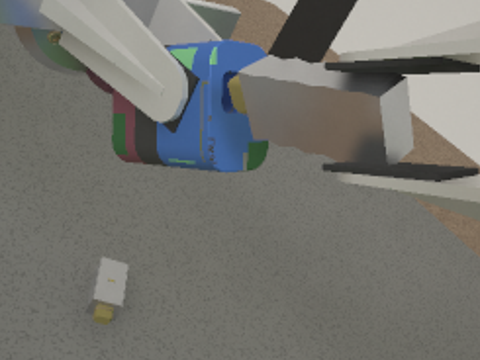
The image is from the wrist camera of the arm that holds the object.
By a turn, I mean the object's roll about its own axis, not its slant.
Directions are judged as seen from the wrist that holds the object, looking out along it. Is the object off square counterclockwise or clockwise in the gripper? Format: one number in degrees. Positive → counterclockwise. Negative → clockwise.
26
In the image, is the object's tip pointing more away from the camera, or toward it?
away
